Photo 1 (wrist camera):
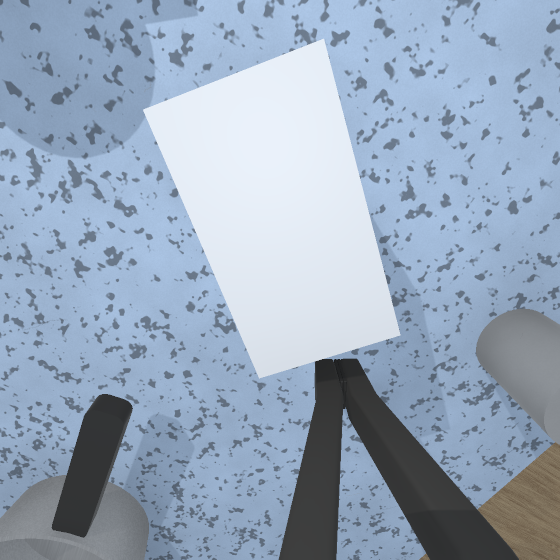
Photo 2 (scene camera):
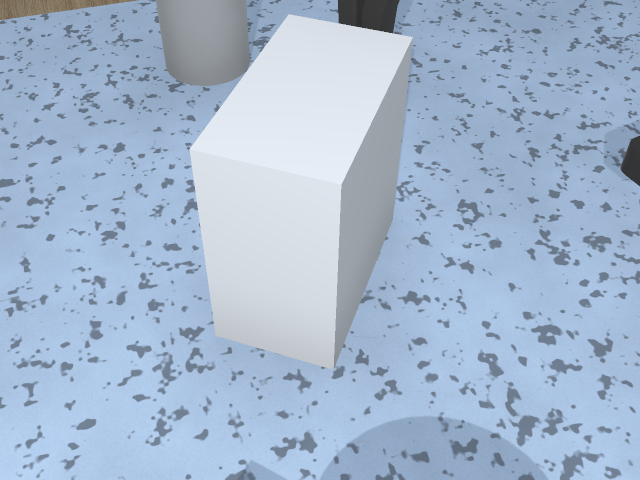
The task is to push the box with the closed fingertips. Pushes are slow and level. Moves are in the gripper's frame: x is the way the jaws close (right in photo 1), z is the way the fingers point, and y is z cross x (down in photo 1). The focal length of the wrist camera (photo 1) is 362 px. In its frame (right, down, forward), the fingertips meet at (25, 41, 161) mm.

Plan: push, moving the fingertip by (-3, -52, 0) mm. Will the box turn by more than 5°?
Yes
